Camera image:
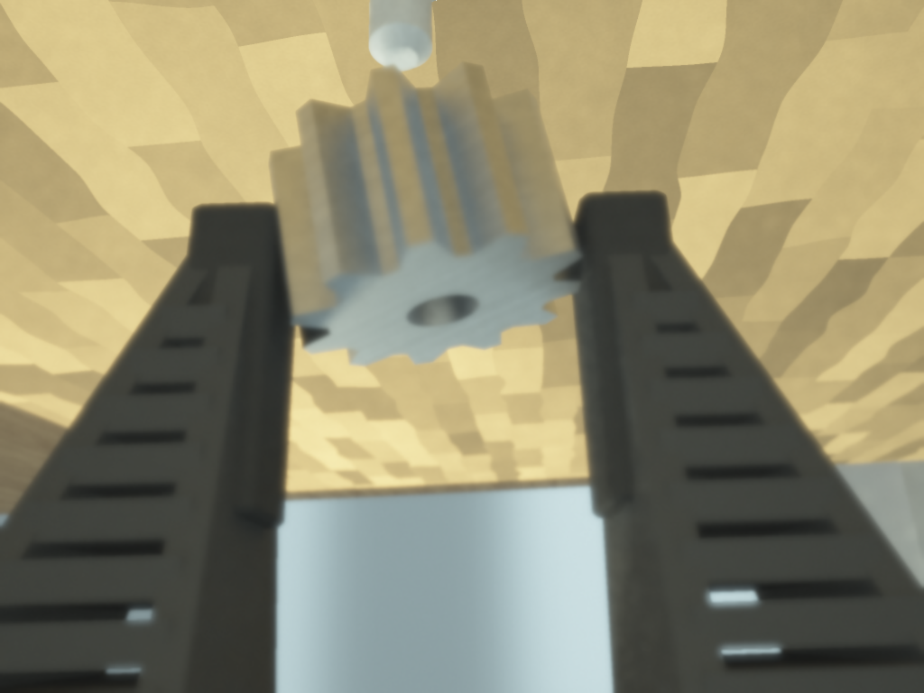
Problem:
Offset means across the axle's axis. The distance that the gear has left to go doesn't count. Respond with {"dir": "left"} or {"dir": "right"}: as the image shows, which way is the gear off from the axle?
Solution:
{"dir": "right"}
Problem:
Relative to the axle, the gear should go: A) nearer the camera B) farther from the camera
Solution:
A
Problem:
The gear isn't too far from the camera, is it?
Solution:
Yes, it is.
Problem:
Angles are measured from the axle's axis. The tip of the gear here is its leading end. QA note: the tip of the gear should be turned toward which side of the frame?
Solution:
Right
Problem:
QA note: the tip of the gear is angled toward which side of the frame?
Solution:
Left
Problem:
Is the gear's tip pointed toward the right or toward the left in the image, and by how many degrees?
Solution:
Toward the left, 10°
